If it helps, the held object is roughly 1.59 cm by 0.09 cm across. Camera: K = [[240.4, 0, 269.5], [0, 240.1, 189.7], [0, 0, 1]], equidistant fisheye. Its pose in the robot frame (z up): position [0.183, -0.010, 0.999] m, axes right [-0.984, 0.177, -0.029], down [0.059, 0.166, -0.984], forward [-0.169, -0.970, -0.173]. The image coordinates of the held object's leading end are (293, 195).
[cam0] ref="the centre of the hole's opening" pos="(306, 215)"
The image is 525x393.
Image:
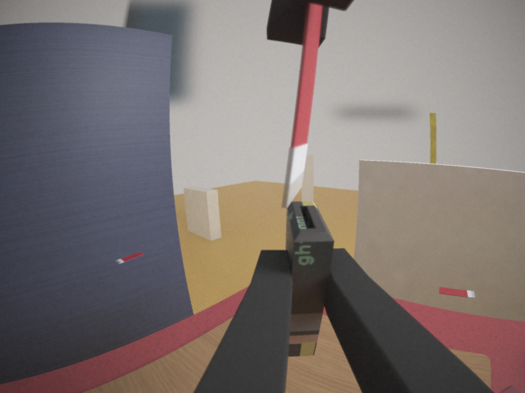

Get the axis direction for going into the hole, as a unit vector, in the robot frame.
[0.01, -0.13, -0.99]

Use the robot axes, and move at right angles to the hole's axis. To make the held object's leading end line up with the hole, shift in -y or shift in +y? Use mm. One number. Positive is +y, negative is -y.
-19

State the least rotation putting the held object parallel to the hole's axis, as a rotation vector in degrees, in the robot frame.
[0, 6, -1]

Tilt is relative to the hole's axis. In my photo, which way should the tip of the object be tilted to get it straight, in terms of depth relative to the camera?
Away from the camera

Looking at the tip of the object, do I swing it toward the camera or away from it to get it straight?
Away

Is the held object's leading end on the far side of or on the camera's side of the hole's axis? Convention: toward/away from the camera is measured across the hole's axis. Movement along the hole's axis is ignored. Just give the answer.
Camera's side

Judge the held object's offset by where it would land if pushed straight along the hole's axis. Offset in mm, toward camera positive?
21 mm

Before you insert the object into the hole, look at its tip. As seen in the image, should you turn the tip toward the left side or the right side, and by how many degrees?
The right side, 6 degrees

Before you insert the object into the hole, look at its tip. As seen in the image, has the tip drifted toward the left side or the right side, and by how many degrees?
The left side, 6 degrees

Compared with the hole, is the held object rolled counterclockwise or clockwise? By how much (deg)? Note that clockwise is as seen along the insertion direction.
Clockwise, 17 degrees

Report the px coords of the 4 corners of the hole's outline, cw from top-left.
(299, 205), (306, 205), (315, 228), (307, 228)

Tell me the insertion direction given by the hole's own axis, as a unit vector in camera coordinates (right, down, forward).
[0.00, 0.96, 0.29]

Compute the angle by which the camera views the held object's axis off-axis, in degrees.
73 degrees

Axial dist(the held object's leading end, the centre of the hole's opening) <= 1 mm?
No

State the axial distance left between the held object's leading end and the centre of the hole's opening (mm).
13 mm

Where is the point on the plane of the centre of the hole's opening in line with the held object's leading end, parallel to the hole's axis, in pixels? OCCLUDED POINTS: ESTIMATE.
(290, 252)
